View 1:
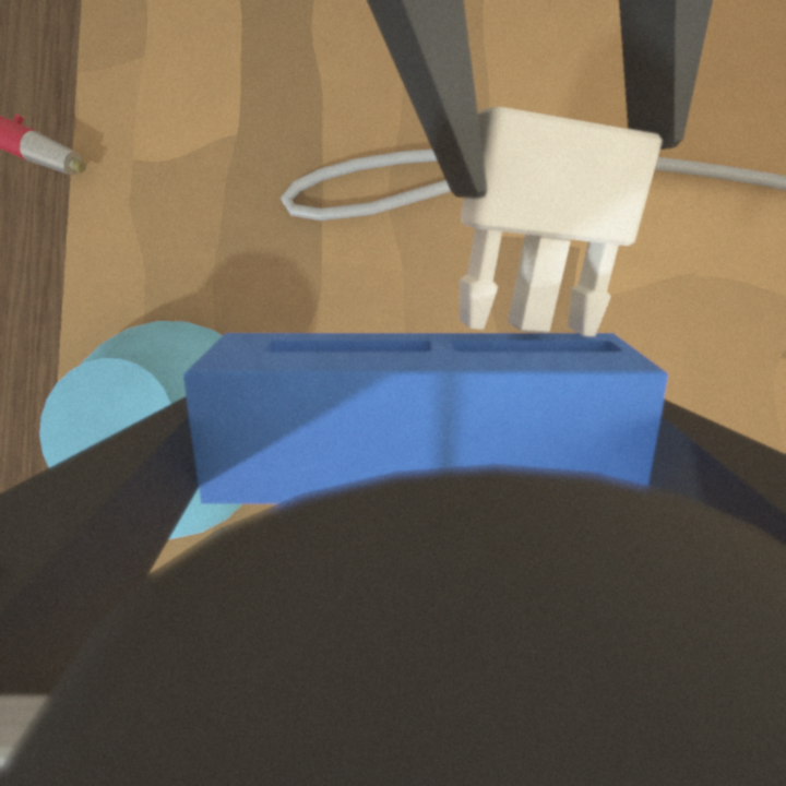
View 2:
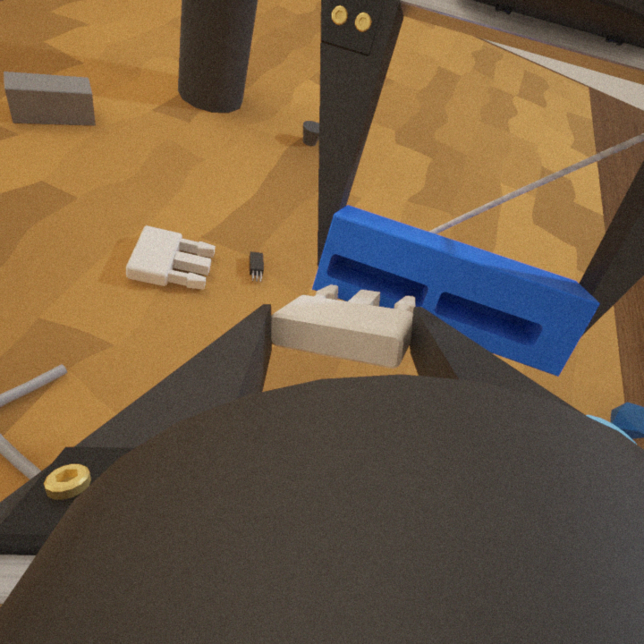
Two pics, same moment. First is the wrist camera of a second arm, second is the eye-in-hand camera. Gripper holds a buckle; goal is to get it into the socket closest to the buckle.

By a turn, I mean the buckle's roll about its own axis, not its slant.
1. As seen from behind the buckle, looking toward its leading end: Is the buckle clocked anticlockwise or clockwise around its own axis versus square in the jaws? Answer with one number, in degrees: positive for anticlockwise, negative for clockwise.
-2.1

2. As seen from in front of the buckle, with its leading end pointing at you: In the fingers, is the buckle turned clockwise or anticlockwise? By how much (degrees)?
anticlockwise, 2.1°

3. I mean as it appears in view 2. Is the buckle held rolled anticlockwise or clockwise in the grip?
clockwise
